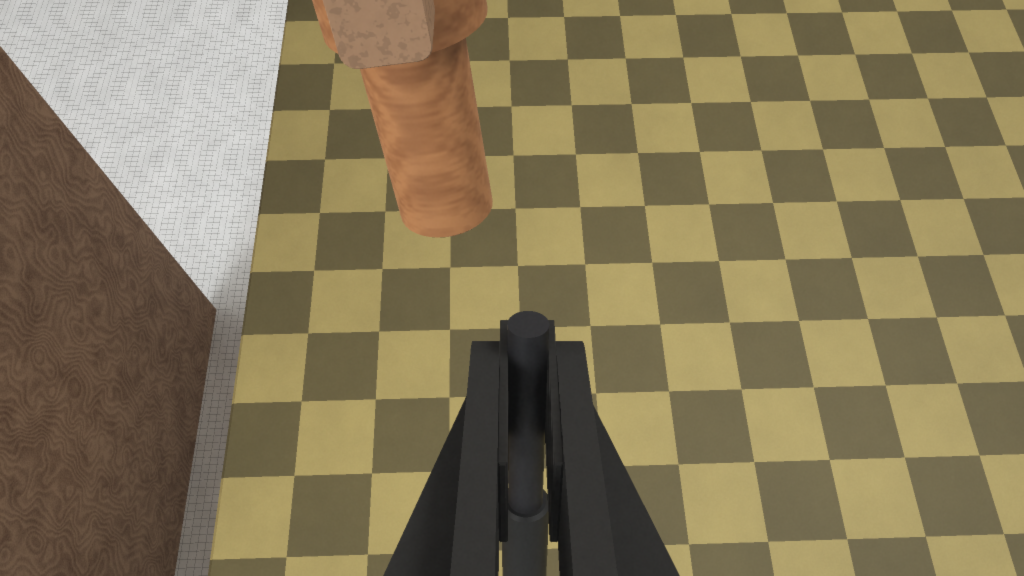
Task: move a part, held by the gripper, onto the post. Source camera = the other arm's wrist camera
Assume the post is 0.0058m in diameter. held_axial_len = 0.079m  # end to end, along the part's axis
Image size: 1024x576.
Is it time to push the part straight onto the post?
No. Tilt the part's tail end 7° to the right and 7° further from the camera, pivoting on its leading end. Move the part 10 mm to the right and 4 mm further from the camera. Then push it straight on.

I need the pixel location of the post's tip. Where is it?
(528, 324)

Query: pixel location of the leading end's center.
(447, 208)

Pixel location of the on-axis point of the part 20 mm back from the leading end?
(411, 47)

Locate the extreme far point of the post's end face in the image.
(527, 310)

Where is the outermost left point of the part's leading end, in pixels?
(401, 213)

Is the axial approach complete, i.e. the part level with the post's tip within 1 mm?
no

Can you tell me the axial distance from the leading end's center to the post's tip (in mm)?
21 mm

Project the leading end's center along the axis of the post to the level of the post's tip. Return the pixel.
(455, 347)
